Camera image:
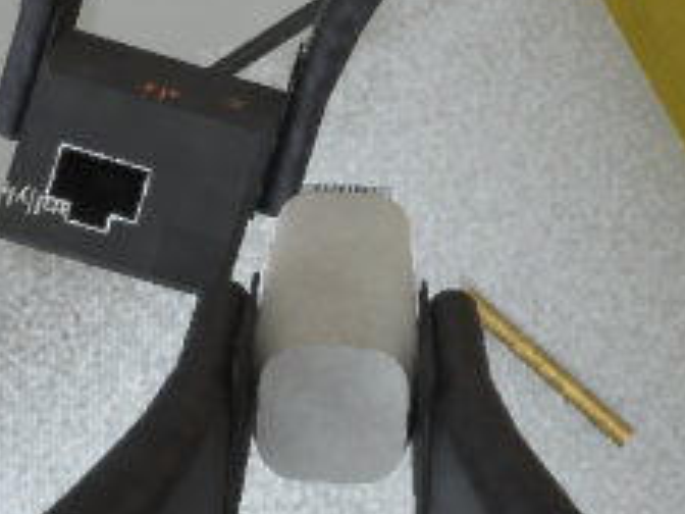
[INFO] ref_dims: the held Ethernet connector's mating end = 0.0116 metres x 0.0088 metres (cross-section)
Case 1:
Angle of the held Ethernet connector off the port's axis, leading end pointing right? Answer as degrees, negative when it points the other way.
0
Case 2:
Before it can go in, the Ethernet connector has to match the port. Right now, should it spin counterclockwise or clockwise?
clockwise
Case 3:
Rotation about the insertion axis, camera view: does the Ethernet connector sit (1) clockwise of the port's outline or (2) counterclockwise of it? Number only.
2
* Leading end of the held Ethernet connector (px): (344, 210)
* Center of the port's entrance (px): (98, 183)
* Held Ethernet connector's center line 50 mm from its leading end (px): (334, 383)
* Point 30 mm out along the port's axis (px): (47, 264)
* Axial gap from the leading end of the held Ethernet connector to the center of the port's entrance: 7 mm
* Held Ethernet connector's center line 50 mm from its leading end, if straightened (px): (334, 383)
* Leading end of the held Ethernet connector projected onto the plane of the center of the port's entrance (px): (345, 193)
